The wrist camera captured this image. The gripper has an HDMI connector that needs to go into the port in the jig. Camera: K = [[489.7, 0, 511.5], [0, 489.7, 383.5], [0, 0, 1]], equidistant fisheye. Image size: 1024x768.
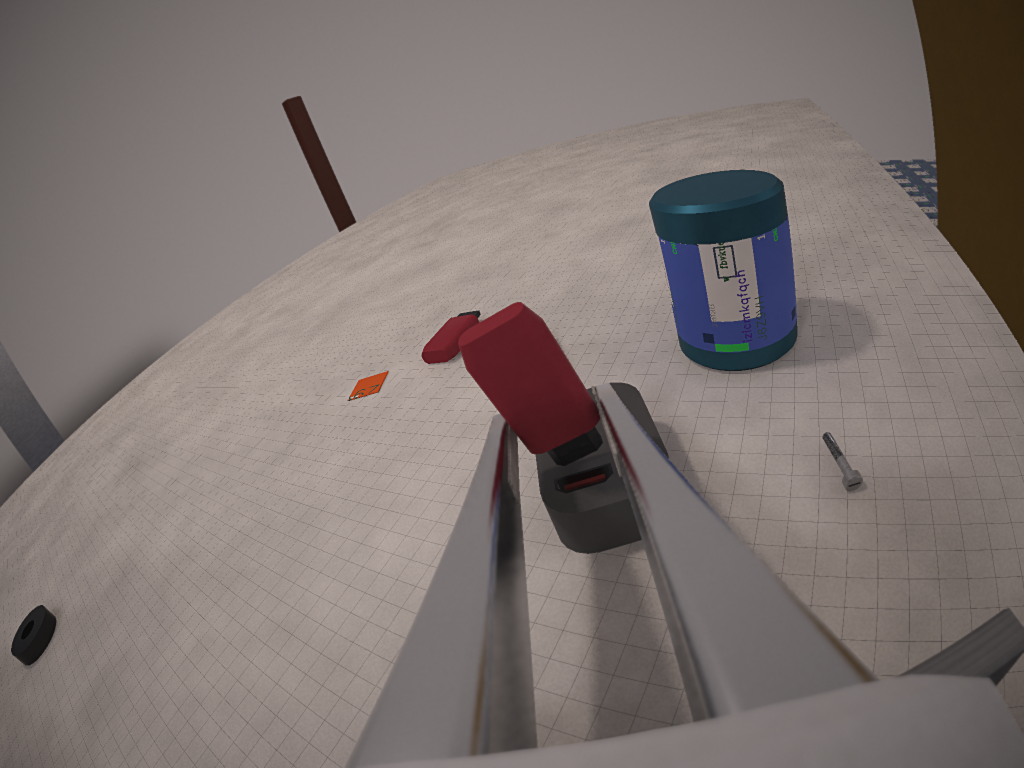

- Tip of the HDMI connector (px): x=579, y=453
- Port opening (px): x=583, y=479
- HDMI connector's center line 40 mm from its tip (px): x=501, y=340
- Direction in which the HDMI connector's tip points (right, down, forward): [0.51, 0.71, 0.48]
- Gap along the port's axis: 4.1 mm
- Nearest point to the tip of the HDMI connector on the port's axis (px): x=580, y=468
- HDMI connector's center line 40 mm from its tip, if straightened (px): x=534, y=324
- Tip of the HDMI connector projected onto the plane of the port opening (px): x=583, y=464
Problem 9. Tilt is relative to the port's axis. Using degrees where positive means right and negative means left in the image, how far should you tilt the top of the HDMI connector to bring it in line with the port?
12°
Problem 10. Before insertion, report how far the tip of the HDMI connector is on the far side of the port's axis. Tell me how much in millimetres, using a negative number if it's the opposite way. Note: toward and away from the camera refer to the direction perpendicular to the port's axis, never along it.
5.8
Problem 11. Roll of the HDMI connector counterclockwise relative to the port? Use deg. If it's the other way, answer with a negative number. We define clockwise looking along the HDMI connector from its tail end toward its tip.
0
